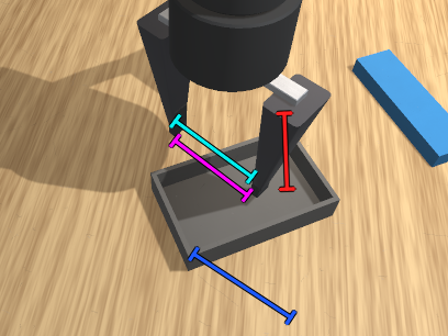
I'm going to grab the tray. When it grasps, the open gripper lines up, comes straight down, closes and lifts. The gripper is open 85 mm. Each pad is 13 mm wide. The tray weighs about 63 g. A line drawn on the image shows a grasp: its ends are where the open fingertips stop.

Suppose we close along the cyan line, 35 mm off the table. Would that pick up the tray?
No
